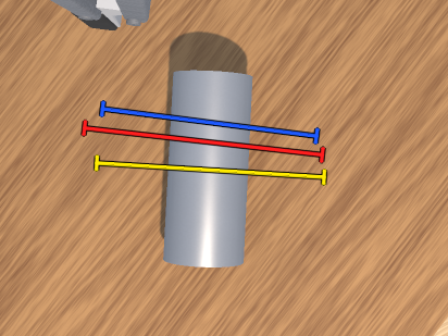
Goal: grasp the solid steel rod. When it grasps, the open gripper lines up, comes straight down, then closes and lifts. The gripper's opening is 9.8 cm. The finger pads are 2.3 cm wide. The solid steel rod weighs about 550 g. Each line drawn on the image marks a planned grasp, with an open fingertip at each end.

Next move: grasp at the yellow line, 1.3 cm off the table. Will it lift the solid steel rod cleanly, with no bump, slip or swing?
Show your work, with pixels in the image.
Open fingertips: (96, 163) and (324, 177)
Way in: clear.
The fingers overlap it by 2.1 cm from their tips.
Width at the pads: 3.3 cm
Once gripped, the pads press on it head-on.
Weight: about 550 g
Center of mass: (208, 167), 0.1 cm horizontally from the middle of where it's gripped
The pads can hold that.
Answer: Yes
